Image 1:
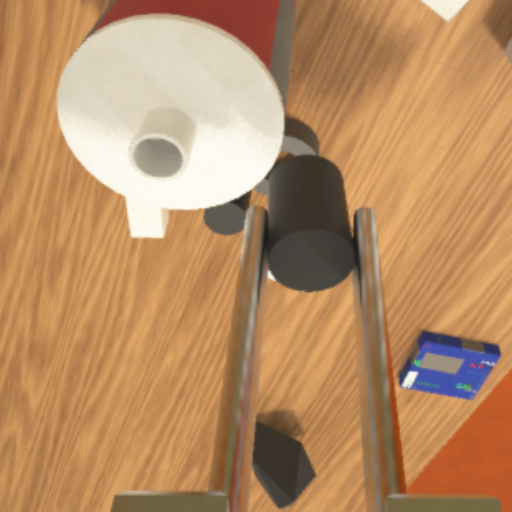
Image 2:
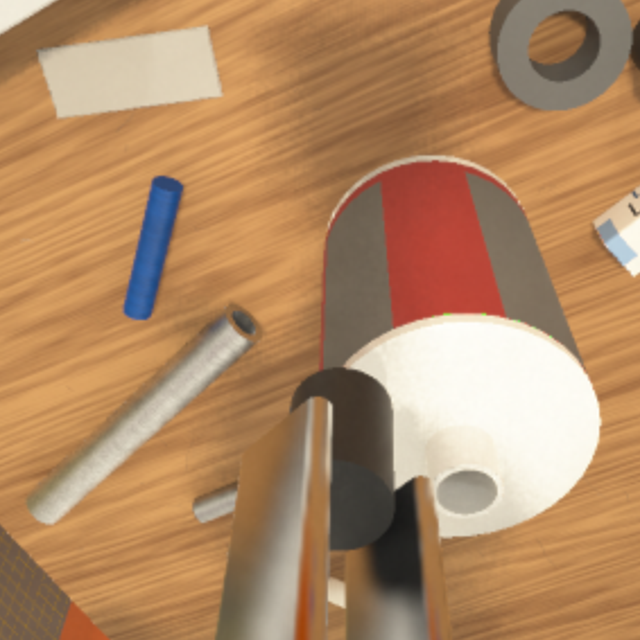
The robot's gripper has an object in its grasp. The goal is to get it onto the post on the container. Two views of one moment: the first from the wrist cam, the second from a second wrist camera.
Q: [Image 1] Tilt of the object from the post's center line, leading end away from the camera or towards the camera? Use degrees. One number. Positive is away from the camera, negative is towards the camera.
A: 0

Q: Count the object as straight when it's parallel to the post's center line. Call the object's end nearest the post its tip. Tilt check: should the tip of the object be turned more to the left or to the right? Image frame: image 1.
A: right

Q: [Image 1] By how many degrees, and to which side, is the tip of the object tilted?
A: 4° to the left
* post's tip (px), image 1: (158, 158)
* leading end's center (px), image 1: (305, 184)
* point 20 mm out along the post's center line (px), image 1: (138, 210)
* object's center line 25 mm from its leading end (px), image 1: (311, 259)
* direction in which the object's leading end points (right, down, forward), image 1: [-0.06, -0.54, 0.84]
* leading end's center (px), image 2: (341, 409)
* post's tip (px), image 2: (466, 492)
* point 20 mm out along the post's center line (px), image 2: (479, 570)
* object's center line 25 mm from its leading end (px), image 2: (334, 504)
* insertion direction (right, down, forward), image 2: [0.00, -0.54, 0.84]
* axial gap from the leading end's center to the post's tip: 0.0071 m
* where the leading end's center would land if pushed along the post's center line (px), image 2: (341, 385)
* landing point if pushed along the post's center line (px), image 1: (306, 166)

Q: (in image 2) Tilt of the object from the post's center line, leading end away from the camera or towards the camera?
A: away
